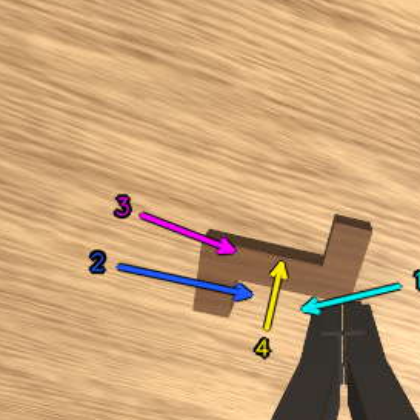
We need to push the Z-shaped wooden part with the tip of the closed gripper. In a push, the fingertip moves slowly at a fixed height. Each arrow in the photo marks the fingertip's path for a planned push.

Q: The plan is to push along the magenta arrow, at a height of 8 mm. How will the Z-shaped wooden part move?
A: It slides along with almost no turn.
